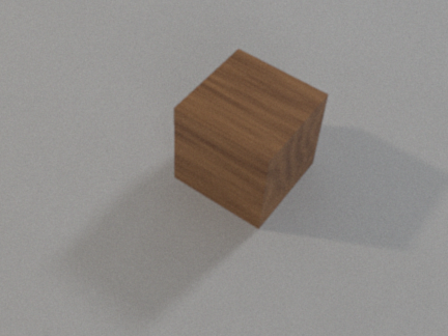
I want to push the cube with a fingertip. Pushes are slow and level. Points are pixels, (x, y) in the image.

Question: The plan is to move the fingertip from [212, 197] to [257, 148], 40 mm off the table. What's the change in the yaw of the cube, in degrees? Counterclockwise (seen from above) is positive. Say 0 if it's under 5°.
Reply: 19
